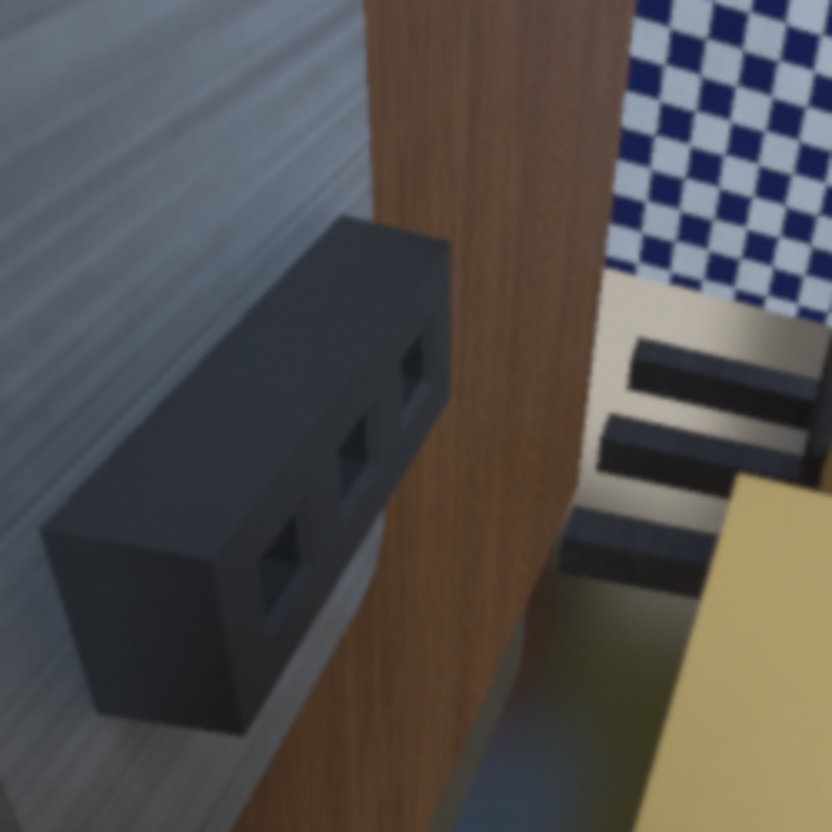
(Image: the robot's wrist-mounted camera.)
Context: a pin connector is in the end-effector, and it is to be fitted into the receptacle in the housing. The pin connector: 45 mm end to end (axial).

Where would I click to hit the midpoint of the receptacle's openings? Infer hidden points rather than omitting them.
(361, 458)

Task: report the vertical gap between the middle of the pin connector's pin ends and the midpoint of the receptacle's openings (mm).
16

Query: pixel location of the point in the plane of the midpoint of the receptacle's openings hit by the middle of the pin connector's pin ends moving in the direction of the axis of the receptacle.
(390, 394)

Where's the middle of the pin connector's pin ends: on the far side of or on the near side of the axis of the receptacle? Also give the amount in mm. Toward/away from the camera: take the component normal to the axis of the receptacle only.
3 mm to the far side

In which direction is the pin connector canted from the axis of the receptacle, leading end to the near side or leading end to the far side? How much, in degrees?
1° to the near side
